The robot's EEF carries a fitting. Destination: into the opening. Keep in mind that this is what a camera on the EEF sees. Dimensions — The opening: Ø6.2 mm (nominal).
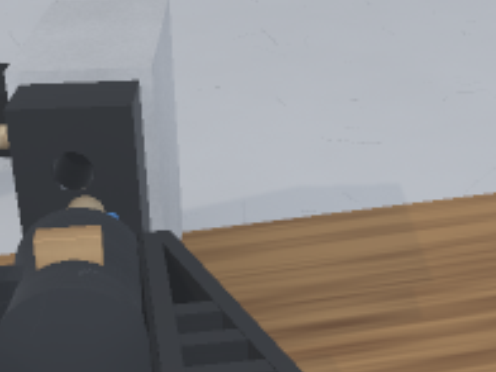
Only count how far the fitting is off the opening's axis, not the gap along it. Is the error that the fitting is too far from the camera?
Yes
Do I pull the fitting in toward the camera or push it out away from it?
Pull it in toward the camera, 2.6 mm.
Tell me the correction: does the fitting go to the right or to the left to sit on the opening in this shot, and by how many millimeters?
To the left, 3.7 millimeters
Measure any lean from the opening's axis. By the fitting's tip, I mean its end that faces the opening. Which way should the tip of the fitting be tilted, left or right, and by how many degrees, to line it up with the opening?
Right, 3 degrees
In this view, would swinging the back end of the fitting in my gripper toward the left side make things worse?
No
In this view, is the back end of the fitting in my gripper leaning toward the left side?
No
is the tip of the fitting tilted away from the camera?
yes
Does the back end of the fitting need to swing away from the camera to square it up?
Yes
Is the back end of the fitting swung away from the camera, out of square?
No
